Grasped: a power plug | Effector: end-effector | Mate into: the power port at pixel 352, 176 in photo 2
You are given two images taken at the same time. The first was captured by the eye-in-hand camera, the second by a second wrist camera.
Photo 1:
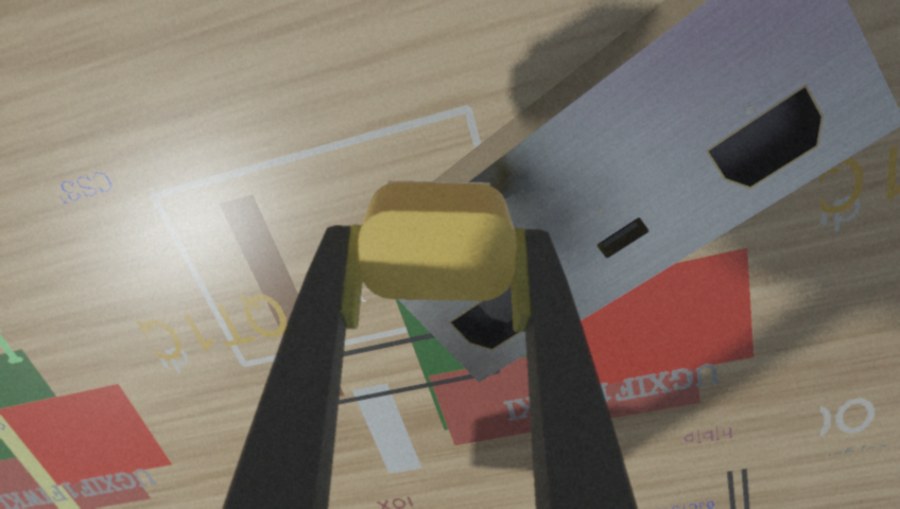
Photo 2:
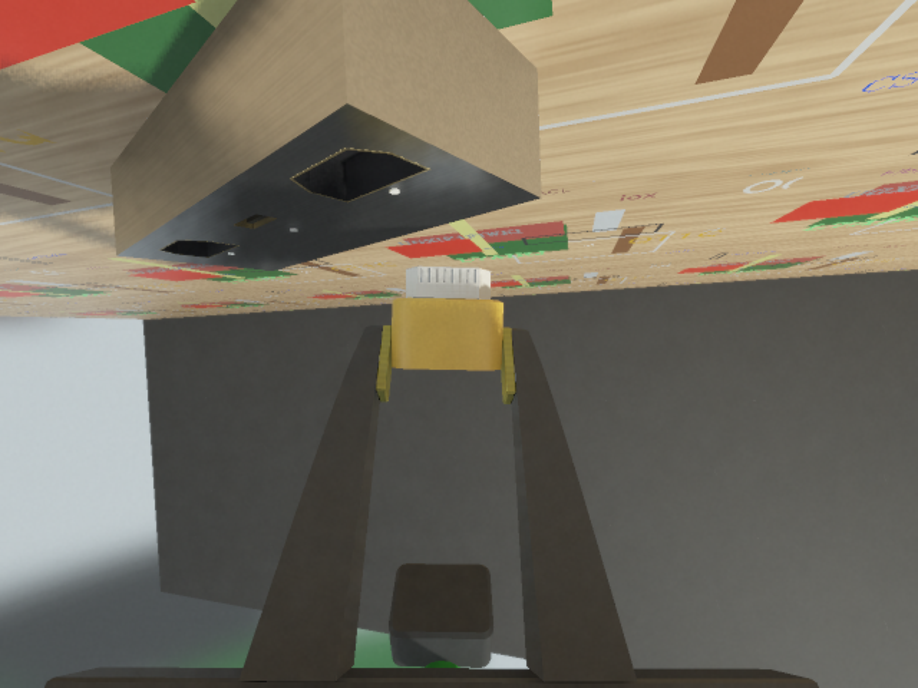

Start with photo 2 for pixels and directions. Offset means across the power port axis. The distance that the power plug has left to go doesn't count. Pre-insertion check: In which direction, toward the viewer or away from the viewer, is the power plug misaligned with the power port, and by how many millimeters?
Away from the viewer, 34.2 mm
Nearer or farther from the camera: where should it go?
nearer
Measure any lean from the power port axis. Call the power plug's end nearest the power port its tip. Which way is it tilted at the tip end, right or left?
right
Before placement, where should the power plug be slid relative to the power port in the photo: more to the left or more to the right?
It should be slid more to the left.
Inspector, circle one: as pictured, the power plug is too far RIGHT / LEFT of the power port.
Right
